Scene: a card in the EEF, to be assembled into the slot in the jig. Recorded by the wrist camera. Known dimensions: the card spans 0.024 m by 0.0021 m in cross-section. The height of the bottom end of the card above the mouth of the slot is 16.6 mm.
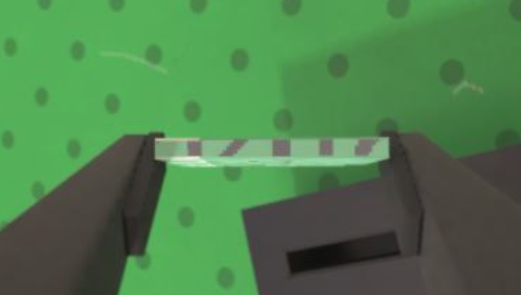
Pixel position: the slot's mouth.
x=355, y=250
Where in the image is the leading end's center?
x=272, y=158
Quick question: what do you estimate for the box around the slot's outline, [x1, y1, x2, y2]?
[283, 223, 436, 275]
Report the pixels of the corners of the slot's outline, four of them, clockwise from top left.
x=283, y=252, x=430, y=223, x=436, y=248, x=288, y=275
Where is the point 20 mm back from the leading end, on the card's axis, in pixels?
x=272, y=152
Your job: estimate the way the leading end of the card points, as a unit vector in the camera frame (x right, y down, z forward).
[0.03, -0.02, 1.00]
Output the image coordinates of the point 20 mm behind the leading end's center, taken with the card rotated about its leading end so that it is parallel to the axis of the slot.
x=182, y=165
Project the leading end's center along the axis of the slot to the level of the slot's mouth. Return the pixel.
x=330, y=154
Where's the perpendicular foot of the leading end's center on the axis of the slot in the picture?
x=300, y=265
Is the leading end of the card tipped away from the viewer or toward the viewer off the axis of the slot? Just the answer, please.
Away
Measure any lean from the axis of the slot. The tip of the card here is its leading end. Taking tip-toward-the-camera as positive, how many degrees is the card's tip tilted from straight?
-32 degrees
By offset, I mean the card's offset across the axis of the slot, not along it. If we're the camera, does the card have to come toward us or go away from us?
toward us
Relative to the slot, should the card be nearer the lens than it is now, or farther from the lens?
Nearer
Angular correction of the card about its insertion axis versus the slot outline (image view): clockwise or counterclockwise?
counterclockwise
